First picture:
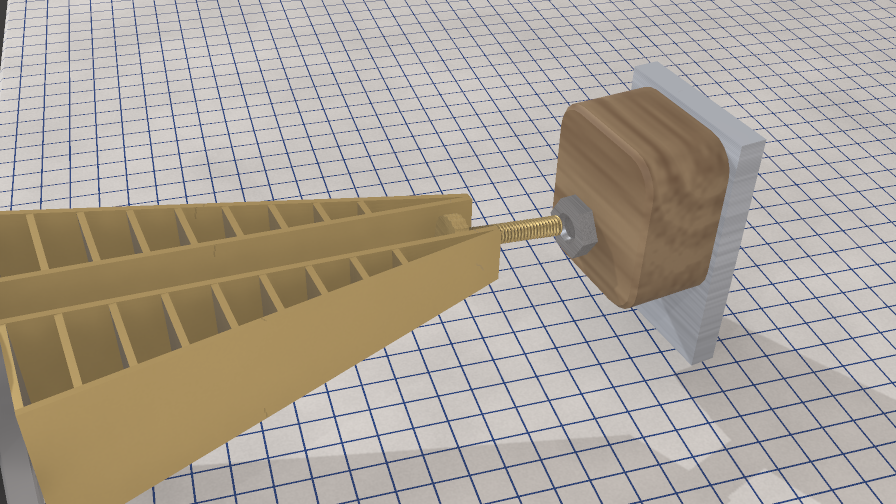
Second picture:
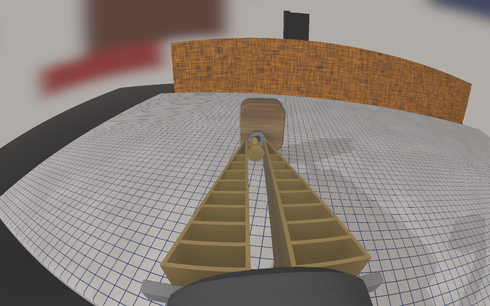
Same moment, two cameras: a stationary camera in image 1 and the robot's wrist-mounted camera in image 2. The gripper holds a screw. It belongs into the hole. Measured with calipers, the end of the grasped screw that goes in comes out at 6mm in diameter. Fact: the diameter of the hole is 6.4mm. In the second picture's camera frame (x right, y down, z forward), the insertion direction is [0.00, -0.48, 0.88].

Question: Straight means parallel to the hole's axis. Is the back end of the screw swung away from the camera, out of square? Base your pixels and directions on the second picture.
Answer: No
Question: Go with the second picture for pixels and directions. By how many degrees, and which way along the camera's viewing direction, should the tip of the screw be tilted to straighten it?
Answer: 8° toward the camera
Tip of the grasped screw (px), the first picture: (557, 225)
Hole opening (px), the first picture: (566, 228)
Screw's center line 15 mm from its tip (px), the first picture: (511, 231)
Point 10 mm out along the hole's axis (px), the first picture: (535, 237)
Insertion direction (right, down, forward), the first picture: [0.90, -0.25, 0.36]
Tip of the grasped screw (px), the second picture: (254, 140)
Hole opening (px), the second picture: (257, 139)
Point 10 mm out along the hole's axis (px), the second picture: (257, 144)
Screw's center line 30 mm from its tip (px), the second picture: (255, 151)
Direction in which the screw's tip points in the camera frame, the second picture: [0.02, -0.36, 0.93]
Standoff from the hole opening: 1 mm
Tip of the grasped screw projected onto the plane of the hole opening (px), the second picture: (254, 139)
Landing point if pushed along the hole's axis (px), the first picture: (561, 224)
